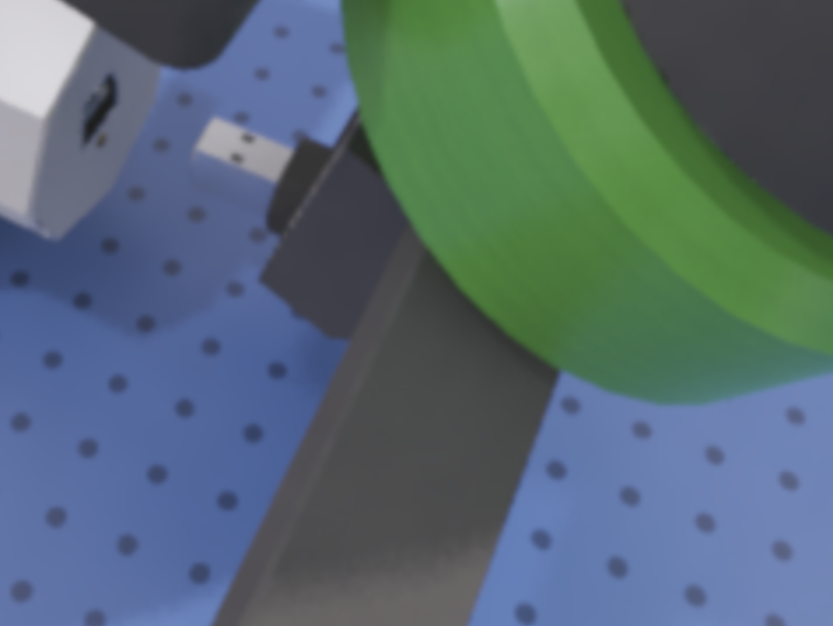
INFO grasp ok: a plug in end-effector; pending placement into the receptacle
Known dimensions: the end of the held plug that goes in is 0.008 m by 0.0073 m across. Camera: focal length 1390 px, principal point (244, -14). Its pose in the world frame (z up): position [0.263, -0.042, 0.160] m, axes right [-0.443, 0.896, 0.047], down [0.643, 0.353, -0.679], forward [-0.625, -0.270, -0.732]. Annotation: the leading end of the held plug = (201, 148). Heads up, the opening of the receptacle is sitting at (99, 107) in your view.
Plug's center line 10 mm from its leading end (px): (270, 176)
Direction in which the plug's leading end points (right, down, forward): [-0.91, -0.35, 0.22]
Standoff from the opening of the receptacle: 11.3 mm
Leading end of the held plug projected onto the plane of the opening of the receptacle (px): (128, 116)

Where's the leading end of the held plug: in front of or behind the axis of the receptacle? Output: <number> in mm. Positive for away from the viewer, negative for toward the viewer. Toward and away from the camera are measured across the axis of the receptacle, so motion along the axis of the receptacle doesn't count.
+12.3

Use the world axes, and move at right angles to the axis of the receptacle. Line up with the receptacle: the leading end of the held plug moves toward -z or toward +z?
+z

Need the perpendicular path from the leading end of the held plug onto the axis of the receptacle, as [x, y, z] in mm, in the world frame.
[7.2, 0.0, 10.0]

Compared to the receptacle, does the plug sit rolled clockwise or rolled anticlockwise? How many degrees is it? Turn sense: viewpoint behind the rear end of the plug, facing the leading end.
Hard to tell from this view: probably between 23° clockwise and 5° anticlockwise. I'd look again from closer, or from another side.

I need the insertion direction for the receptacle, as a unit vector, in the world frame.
[0.00, -1.00, 0.00]
